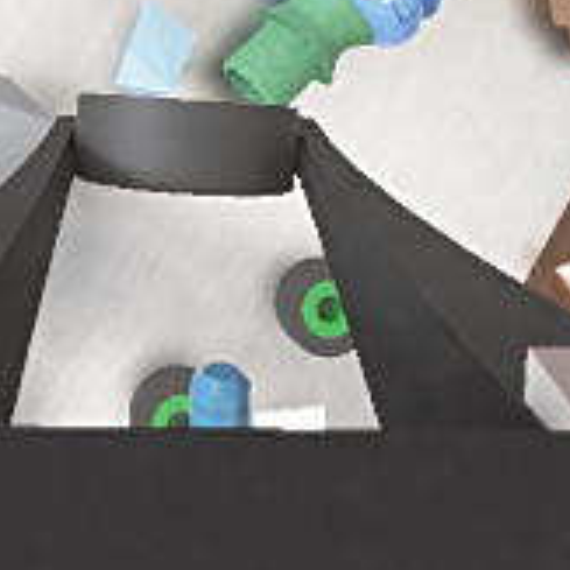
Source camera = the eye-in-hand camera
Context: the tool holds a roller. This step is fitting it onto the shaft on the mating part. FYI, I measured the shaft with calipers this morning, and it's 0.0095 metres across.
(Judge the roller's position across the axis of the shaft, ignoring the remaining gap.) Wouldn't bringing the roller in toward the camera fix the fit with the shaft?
Yes

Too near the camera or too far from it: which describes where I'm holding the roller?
Too far from it.

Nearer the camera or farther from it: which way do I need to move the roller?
Nearer the camera.

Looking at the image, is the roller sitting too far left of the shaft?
Yes

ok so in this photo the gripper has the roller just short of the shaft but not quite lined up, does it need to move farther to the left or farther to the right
farther to the right

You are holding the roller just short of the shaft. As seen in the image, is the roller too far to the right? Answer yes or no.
No

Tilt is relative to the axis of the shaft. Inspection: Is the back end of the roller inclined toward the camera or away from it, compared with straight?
The back end is inclined 11° away from the camera.

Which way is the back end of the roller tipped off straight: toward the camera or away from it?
The back end is tipped away from the camera.

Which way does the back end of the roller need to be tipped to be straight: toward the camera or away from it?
The back end needs to be tipped toward the camera.

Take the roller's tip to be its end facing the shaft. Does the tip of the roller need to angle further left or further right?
Further right

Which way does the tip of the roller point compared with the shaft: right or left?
Left
